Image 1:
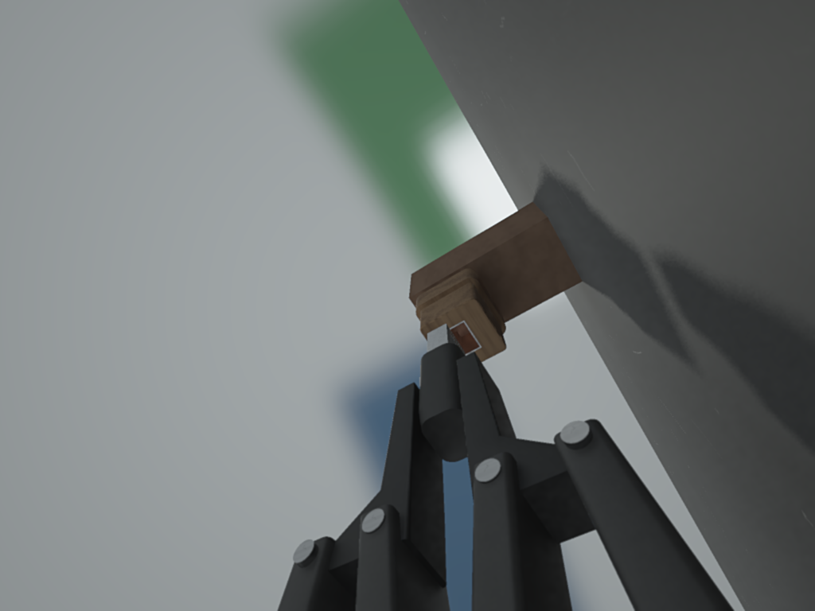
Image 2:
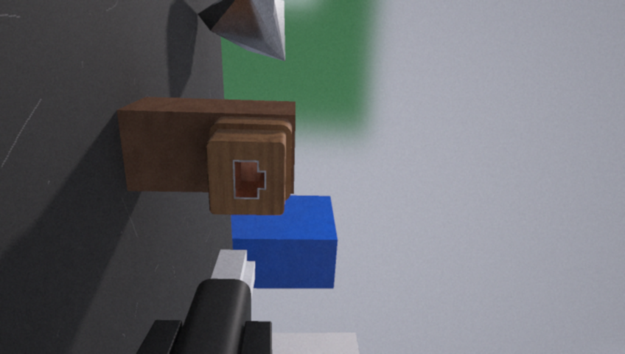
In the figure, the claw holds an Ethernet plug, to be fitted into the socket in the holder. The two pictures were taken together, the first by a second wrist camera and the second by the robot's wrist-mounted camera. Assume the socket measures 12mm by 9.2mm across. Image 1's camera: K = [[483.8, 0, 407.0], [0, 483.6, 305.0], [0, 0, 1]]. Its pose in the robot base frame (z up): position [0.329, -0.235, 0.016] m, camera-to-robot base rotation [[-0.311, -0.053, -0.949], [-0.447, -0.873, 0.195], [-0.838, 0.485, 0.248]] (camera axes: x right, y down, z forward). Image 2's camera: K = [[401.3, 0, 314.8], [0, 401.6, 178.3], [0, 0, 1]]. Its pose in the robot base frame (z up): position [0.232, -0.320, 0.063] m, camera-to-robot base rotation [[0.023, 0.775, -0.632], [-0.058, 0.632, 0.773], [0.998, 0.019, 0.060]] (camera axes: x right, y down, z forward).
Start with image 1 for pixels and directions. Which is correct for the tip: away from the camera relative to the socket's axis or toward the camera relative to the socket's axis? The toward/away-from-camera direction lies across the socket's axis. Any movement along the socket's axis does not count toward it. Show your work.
Image 1: tip at x=446, y=342, socket at x=463, y=338
Image 2: tip at x=233, y=268, socket at x=246, y=179
Let g be the gap along the axis, d the offset away from image 1's camera, and s the offset to the right in image 1
s ≈ -5.9 mm
In image 1 it looks 0.4 mm out along the axis: 0.46 g + 0.89 d + 0.03 s = 0.4
In image 2 it looks 23.3 mm out along the axis: 0.37 g - 0.92 d - 0.13 s = 23.3
Solving: g = 27.4 mm, d = -13.5 mm
=> Toward

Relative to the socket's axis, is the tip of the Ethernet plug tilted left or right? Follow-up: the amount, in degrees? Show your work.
Tip at x=446, y=342
30 mm back along its center line: x=450, y=398
If it were straight, that would be at x=450, y=398
The difference has a component of 0.0 px right
At about 3.98 px/mm, that's 0.0 / 3.98 = 0.0 mm
Its rear end leans asin(0.0 / 30) = 0° that way
=> 0°

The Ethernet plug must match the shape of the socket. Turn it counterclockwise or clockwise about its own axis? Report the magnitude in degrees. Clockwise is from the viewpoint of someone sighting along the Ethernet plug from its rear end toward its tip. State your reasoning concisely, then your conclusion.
Across its tip, its midline runs from x=434, y=349 to x=458, y=336
Matched to the socket, that would run from x=434, y=349 to x=458, y=335
So it's rolled about 1° clockwise
=> Counterclockwise, 1°

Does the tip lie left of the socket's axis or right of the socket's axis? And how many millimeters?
Left, 5.9 mm
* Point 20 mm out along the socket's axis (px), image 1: x=467, y=366
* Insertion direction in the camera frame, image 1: [0.04, -0.40, 0.92]
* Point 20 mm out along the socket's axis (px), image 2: x=237, y=206
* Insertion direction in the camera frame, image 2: [-0.05, -0.35, 0.94]
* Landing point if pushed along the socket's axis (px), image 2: x=245, y=222
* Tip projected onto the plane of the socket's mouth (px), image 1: x=443, y=307

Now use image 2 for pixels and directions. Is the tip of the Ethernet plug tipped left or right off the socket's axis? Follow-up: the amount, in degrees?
0°
